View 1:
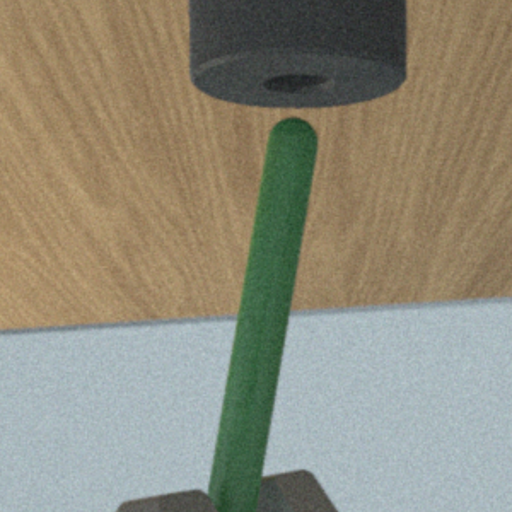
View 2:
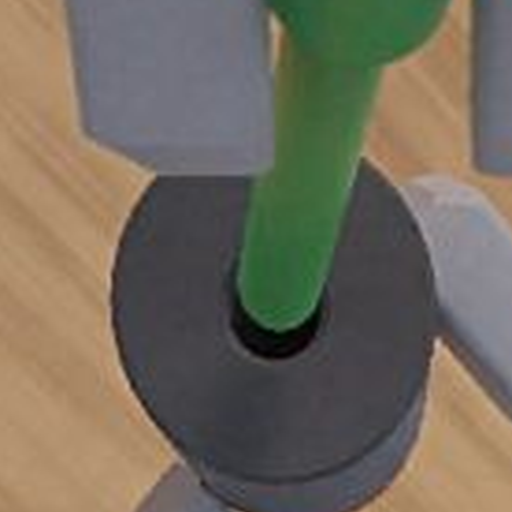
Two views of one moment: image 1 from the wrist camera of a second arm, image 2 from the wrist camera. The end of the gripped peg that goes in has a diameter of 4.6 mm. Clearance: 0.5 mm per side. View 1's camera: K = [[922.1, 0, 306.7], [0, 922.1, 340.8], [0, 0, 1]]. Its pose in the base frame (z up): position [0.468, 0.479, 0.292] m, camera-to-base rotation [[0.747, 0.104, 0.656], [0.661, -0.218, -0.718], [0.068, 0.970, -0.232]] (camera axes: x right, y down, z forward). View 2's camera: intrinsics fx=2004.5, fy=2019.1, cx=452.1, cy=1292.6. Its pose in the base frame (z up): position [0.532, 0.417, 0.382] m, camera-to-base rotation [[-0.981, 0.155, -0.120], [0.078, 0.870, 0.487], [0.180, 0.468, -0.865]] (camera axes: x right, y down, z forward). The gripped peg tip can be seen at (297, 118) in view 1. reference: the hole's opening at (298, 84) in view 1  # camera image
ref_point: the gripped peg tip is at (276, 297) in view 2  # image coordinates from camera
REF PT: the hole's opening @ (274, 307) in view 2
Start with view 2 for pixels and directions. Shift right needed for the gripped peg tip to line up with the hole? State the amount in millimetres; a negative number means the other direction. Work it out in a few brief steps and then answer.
Tip at (276, 297), hole at (274, 307)
Gap along the axis ≈ 3.1 mm
Pushed straight in, it lands at (278, 308)
Its miss has a component of 4.6 px right
Scale that way ≈ 16.92 px/mm
Offset = 4.6 / 16.92 = 0.3 mm
So: -0.3
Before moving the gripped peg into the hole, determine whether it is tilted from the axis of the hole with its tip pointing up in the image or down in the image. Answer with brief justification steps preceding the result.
Tip at (276, 297)
30 mm back along its center line: (329, 68)
If it were straight, that would be at (241, 163)
The difference has a component of 99.2 px up in the image
At about 26.15 px/mm, that's 99.2 / 26.15 = 3.8 mm
Its back end leans asin(3.8 / 30) = 7° that way, so its tip points down in the image
So: down
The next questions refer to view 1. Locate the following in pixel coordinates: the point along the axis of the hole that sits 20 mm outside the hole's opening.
(301, 307)
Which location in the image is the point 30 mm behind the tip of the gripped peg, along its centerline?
(241, 447)
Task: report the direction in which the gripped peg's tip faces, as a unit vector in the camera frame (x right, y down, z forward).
[0.17, -0.99, -0.01]
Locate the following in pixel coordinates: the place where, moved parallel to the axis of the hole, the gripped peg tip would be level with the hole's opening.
(296, 83)
